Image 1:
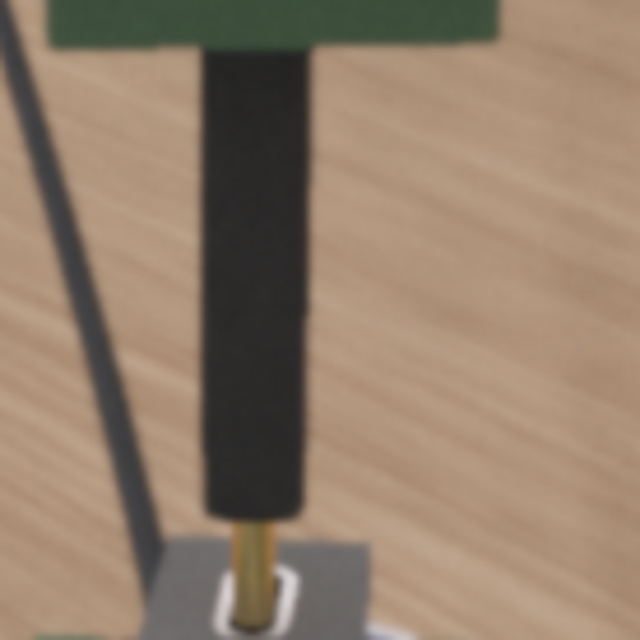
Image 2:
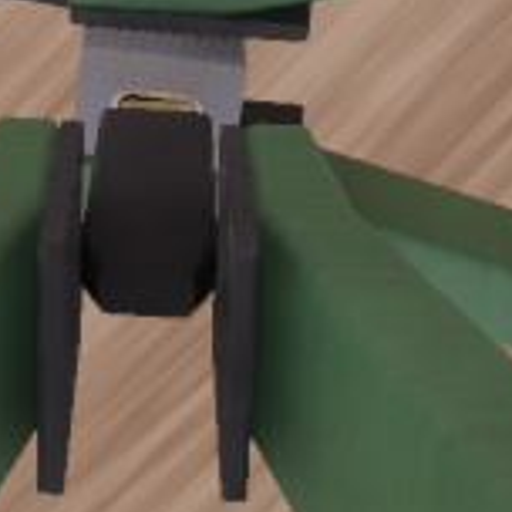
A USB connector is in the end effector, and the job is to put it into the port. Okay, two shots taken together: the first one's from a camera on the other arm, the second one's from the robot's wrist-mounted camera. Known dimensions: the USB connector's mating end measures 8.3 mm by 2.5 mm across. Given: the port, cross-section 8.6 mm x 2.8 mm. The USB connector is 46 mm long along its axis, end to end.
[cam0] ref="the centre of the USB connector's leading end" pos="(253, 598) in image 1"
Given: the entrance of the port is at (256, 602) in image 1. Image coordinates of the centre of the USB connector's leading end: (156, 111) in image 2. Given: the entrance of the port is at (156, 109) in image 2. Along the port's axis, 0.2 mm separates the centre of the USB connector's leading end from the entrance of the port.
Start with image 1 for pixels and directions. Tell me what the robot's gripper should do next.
Roll the USB connector 5° clockwise, as seen from its back end. Then slide it straight in.
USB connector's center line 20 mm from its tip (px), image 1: (256, 258)
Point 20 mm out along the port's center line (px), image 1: (258, 264)
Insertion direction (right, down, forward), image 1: [0.02, 0.91, 0.42]
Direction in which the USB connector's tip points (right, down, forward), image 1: [0.01, 0.91, 0.41]
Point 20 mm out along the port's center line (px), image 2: (155, 176)
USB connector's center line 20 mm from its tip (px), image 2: (152, 178)
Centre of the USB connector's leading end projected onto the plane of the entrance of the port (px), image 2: (156, 110)
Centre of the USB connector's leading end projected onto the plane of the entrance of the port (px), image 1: (253, 602)
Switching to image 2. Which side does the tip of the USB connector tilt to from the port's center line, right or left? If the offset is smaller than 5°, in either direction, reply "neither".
neither
